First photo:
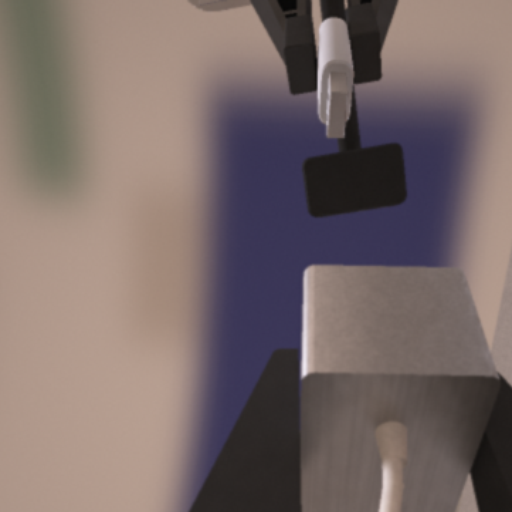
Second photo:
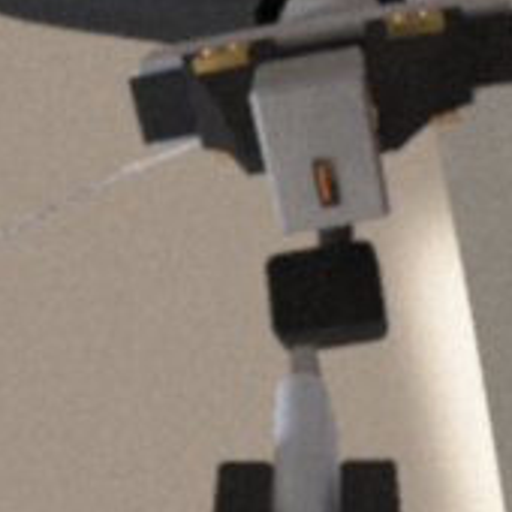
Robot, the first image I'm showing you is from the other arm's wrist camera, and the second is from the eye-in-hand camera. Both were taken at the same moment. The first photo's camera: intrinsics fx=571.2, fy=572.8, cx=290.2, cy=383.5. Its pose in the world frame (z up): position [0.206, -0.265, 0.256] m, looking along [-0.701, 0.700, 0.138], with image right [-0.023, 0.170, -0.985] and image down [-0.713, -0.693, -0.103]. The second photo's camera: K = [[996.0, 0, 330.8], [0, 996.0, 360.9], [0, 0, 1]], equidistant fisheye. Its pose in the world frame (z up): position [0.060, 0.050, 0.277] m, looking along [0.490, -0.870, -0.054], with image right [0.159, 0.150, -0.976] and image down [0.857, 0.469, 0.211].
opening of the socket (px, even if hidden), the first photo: (376, 317)
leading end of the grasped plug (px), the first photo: (337, 115)
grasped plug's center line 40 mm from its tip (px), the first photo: (332, 54)
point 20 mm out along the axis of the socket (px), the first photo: (369, 259)
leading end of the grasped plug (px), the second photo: (308, 371)
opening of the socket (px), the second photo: (326, 182)
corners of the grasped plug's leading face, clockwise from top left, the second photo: (289, 347), (313, 343), (327, 394), (304, 398)
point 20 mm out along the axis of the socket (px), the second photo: (327, 212)
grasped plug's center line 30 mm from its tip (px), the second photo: (308, 478)
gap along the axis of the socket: 67.7 mm
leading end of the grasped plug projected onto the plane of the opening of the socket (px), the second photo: (311, 233)
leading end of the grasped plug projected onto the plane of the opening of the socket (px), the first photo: (348, 259)

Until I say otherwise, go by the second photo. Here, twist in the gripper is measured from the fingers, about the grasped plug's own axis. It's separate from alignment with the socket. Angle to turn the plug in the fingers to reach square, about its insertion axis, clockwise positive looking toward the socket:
+10.9°

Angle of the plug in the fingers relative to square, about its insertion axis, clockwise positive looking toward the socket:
-10.9°

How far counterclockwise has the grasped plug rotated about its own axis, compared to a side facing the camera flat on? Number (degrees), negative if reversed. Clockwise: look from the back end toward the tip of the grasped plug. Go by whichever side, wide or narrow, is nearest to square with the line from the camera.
12.8

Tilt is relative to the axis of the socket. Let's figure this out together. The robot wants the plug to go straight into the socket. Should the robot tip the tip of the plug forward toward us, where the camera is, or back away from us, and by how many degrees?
Back away from us, 5.4 degrees.

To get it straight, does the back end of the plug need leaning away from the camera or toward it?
Toward the camera

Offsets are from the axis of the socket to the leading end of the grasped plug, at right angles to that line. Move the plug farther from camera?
No

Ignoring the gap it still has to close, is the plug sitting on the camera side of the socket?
No

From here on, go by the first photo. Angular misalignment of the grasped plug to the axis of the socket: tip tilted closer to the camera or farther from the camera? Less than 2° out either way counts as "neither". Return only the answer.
farther

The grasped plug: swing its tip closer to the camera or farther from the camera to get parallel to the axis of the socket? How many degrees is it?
closer, 5.4°
